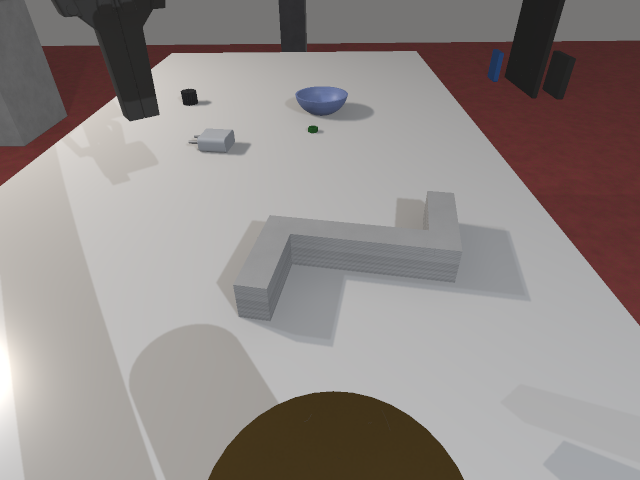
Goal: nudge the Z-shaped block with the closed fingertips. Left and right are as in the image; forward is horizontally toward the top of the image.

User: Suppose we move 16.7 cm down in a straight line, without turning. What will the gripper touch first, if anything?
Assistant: The table
